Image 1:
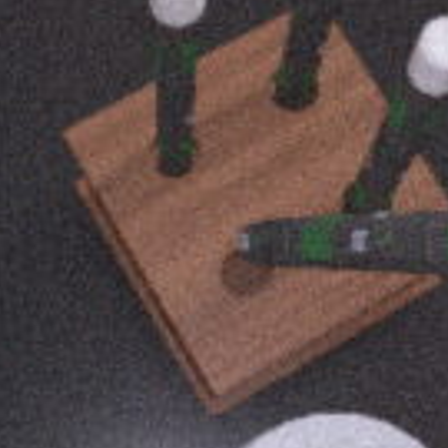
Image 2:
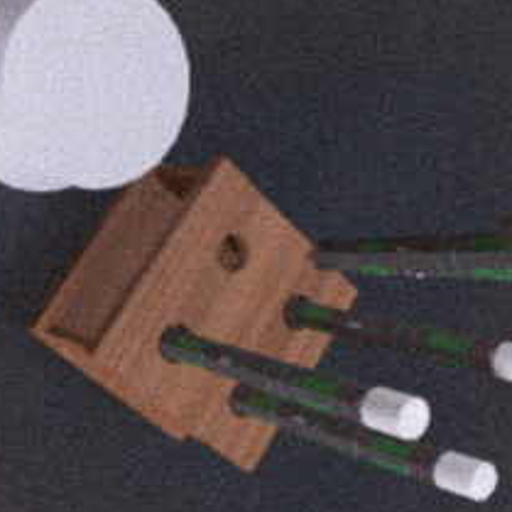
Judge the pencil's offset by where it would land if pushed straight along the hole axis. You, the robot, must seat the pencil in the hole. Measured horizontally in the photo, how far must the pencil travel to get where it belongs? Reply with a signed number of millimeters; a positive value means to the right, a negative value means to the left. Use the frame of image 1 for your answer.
+4.3 mm

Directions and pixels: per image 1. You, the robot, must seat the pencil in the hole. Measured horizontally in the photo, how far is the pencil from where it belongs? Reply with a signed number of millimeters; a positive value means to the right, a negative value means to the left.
-4.3 mm

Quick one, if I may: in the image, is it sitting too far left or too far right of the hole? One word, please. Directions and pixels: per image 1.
left

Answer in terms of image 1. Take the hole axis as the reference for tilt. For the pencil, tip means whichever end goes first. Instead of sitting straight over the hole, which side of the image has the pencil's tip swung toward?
Left

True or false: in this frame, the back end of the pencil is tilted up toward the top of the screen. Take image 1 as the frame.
False

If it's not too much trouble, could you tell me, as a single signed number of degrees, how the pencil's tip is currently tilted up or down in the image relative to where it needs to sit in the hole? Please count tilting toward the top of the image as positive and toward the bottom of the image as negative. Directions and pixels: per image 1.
+13°

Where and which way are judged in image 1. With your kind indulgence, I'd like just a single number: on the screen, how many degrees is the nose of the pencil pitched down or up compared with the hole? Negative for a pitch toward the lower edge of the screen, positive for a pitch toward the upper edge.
+13°
